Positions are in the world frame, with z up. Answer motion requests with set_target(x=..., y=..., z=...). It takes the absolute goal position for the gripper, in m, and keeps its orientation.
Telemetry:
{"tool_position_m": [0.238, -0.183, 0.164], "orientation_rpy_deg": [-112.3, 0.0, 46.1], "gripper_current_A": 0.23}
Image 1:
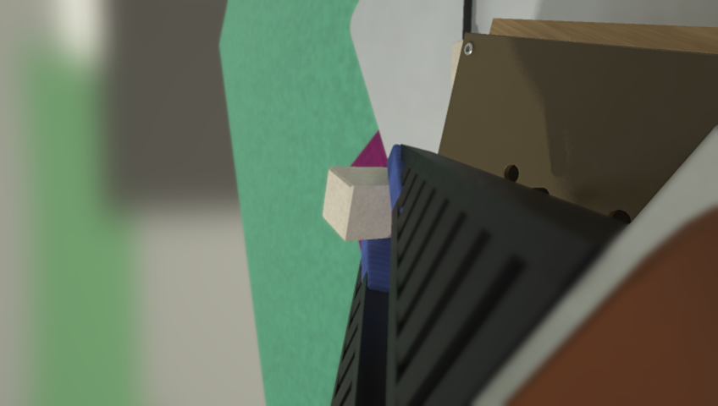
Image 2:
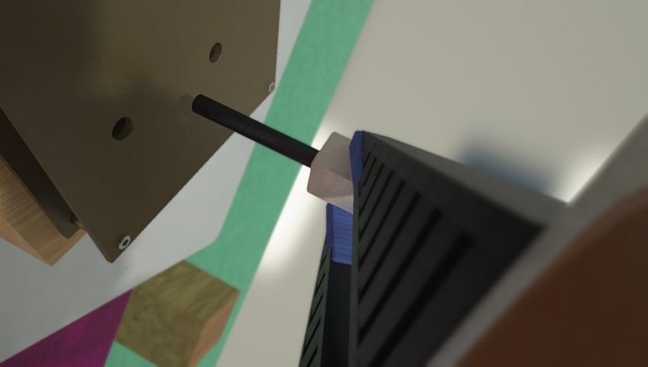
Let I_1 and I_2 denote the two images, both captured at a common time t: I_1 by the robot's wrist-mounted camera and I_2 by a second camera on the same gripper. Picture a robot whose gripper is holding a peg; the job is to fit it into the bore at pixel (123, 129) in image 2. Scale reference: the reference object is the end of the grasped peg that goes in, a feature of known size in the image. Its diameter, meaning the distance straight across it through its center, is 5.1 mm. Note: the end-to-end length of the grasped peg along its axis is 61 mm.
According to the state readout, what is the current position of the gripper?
[0.238, -0.183, 0.164]
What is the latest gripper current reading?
0.23 A
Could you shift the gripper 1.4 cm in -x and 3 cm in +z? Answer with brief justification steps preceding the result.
Now at [0.238, -0.183, 0.164]
Move by [-0.014, 0.000, 0.030]
x: 0.238 - 0.014 = 0.224
y: -0.183 + 0.000 = -0.183
z: 0.164 + 0.030 = 0.194
Final answer: set_target(x=0.224, y=-0.183, z=0.194)
